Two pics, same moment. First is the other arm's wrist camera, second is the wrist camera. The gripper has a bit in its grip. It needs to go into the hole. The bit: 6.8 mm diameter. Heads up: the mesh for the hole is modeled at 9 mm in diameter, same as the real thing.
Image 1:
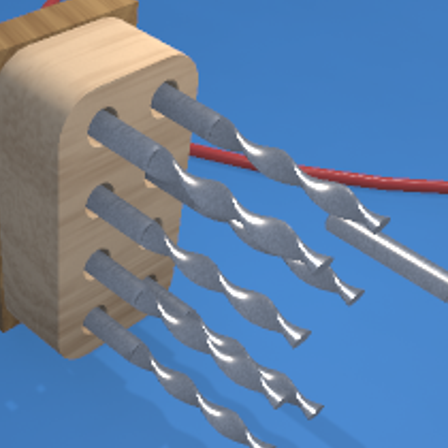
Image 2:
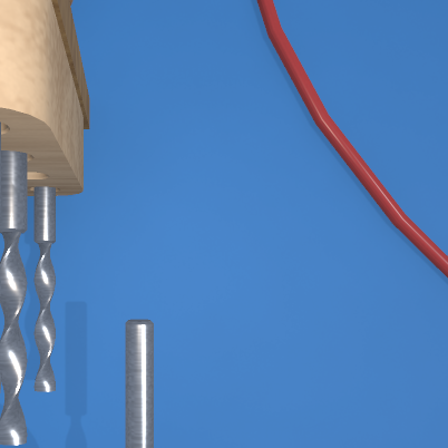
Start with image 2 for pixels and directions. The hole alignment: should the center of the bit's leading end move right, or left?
left

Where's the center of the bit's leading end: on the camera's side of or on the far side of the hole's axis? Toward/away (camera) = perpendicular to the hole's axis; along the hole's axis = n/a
camera's side

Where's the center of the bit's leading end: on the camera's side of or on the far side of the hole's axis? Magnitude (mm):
16.4 mm to the camera's side
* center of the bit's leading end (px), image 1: [331, 217]
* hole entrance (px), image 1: [151, 233]
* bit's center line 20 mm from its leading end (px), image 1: [393, 255]
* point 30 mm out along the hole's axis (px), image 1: [231, 288]
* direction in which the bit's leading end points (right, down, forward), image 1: [-0.71, -0.56, 0.43]
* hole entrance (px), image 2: [31, 175]
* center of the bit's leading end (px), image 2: [139, 320]
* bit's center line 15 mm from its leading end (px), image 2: [139, 382]
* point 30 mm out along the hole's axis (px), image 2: [31, 286]
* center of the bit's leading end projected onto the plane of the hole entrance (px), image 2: [139, 164]
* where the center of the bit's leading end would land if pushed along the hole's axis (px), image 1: [226, 155]

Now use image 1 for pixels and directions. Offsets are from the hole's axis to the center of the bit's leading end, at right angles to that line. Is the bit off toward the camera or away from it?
away

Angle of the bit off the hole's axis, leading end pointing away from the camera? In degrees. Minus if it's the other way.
0
